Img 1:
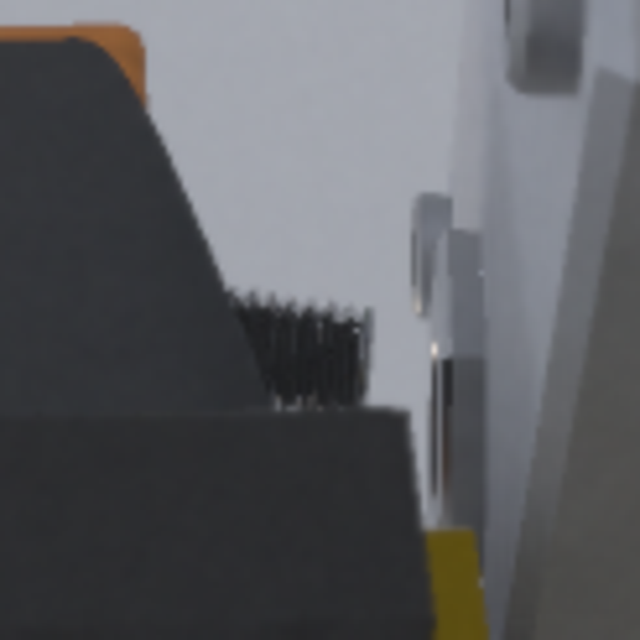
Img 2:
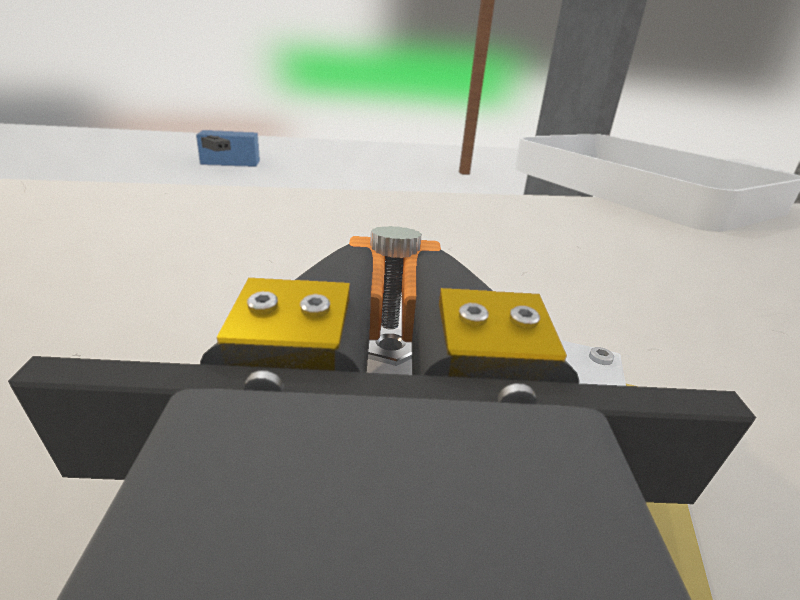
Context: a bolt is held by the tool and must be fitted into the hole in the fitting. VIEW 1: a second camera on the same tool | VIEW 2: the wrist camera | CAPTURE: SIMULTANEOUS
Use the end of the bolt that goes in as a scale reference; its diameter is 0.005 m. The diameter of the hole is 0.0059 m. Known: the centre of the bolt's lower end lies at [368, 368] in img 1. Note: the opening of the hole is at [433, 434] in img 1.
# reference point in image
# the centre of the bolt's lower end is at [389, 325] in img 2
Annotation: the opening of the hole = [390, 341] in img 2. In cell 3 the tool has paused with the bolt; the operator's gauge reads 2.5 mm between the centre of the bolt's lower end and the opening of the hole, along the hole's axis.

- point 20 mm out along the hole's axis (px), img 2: [396, 269]
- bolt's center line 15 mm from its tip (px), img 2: [393, 269]
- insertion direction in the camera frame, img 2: [-0.07, 0.88, 0.48]
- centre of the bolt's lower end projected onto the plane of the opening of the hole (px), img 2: [388, 333]
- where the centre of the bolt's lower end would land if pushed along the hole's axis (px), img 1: [431, 372]
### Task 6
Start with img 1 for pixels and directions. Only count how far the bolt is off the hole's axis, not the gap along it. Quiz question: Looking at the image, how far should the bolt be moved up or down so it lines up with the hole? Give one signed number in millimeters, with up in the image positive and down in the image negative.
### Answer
-2 mm
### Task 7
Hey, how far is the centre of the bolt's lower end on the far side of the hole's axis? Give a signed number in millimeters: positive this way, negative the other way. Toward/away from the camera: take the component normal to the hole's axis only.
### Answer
3
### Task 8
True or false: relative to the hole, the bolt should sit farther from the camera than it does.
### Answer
False
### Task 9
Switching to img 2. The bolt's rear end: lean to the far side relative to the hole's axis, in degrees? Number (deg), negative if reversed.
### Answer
6
